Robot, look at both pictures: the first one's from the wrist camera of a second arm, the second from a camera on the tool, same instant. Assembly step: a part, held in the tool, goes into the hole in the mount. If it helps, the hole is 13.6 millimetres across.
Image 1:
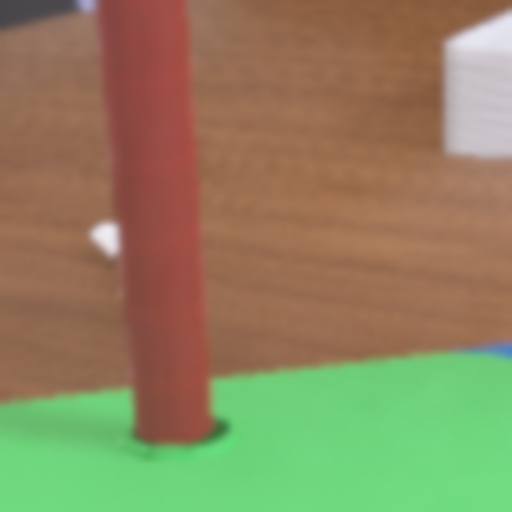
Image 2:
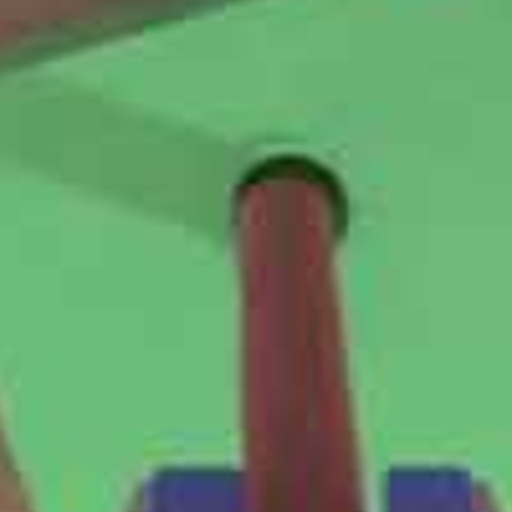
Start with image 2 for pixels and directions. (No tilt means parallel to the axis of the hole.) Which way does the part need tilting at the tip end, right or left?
Right
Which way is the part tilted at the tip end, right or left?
Left
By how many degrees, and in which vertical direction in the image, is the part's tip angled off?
10° up
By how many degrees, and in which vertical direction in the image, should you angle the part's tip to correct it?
10° down
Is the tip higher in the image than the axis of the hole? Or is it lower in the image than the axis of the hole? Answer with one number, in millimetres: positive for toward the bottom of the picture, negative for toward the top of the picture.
0.9
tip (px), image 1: (174, 424)
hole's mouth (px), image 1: (180, 430)
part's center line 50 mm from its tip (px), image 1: (144, 50)
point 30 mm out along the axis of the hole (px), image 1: (161, 205)
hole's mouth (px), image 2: (289, 213)
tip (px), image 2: (283, 223)
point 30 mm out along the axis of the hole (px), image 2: (286, 285)
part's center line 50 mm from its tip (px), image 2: (299, 454)
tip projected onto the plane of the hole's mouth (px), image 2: (284, 220)
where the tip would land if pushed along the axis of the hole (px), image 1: (174, 433)
